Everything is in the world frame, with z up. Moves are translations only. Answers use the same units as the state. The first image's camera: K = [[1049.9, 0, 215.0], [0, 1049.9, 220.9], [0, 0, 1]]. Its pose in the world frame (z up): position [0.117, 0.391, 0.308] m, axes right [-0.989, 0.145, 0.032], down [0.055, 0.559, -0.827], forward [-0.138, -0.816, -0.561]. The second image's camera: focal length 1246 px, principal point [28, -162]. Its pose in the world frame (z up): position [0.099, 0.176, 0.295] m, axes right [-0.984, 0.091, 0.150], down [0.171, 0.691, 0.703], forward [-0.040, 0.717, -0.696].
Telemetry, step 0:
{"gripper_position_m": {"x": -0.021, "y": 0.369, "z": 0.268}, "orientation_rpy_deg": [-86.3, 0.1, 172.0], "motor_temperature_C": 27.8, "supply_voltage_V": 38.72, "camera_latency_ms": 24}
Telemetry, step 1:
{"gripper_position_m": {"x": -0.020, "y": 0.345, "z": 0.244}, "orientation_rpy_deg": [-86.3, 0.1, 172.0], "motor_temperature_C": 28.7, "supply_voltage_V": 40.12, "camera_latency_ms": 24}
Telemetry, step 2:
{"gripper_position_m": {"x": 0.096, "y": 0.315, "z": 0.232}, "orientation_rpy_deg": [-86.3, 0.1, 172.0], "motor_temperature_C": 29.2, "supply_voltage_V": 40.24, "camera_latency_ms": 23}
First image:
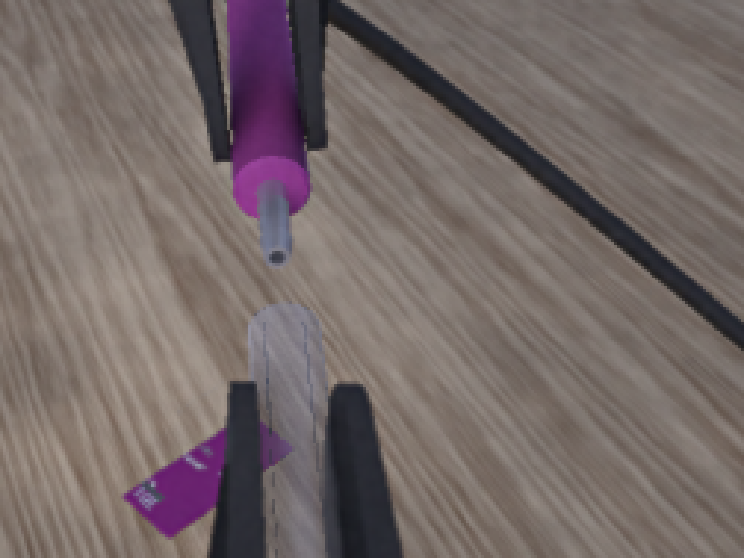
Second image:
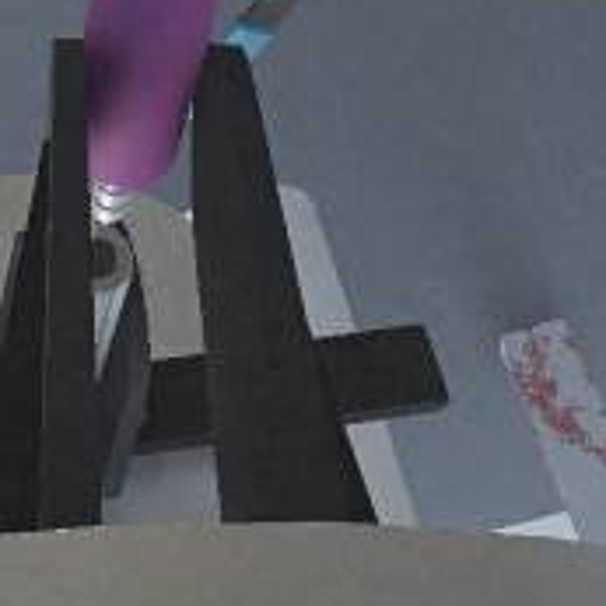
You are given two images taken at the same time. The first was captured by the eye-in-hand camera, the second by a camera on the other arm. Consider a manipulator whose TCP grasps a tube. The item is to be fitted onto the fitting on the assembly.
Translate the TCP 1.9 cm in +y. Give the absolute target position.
{"x": 0.096, "y": 0.334, "z": 0.232}

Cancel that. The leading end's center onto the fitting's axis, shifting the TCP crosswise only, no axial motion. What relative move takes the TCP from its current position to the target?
{"x": 0.000, "y": 0.000, "z": 0.000}

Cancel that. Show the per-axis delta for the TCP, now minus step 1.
{"x": 0.116, "y": -0.030, "z": -0.012}
